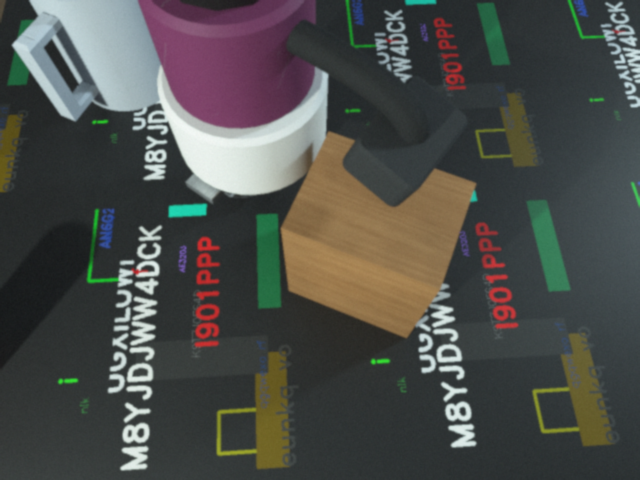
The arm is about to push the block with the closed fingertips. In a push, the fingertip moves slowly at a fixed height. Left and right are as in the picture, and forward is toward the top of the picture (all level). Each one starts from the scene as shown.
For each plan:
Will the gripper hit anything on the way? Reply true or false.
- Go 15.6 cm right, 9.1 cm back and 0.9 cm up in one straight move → true
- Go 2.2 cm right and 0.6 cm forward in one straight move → true
